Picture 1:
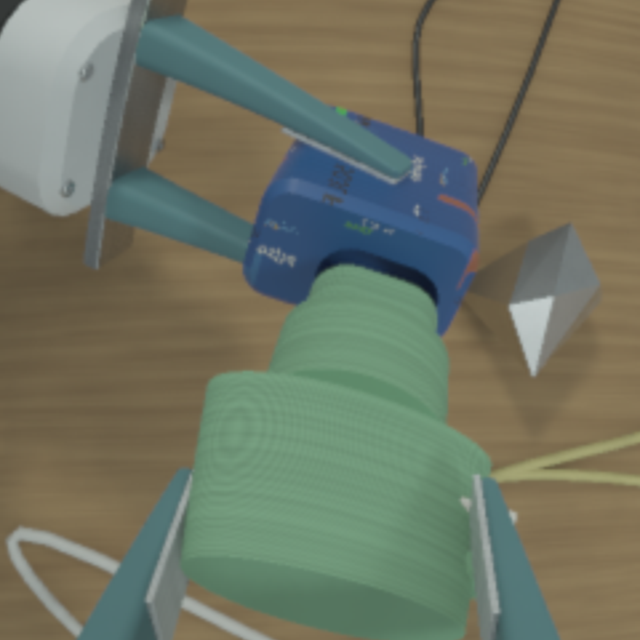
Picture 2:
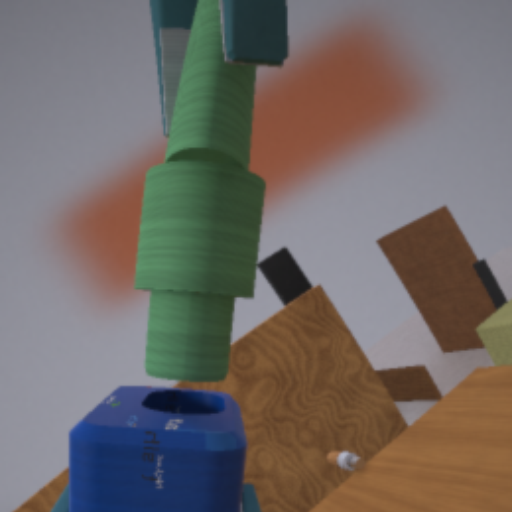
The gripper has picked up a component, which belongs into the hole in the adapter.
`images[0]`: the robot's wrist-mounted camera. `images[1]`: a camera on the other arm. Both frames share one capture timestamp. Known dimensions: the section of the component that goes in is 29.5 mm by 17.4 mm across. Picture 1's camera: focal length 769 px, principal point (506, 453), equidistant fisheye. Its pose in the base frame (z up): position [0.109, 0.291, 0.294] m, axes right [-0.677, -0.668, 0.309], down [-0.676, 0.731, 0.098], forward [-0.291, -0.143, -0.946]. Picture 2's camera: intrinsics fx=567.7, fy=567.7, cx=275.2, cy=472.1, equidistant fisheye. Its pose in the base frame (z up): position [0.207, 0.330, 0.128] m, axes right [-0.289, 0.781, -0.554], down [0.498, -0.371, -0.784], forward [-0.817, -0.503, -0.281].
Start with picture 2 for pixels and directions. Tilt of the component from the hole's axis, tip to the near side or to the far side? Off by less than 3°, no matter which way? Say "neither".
neither
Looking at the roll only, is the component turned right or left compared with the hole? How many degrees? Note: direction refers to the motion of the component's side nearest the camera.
0°
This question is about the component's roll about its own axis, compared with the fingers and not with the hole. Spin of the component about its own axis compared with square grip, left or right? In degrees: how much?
left, 17°
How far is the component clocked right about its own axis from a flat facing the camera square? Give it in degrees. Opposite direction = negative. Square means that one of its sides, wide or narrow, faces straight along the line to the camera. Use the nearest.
-2
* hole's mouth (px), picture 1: (376, 290)
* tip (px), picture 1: (374, 305)
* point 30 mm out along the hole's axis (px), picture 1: (362, 367)
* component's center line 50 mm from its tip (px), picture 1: (347, 457)
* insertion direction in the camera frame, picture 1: [-0.04, -0.68, 0.73]
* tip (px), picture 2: (187, 372)
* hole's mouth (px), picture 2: (184, 401)
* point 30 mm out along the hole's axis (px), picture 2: (196, 264)
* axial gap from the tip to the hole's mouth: 6.3 mm
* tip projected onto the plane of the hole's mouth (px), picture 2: (185, 400)
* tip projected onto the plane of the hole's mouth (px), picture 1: (376, 290)
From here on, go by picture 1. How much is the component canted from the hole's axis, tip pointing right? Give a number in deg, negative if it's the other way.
0
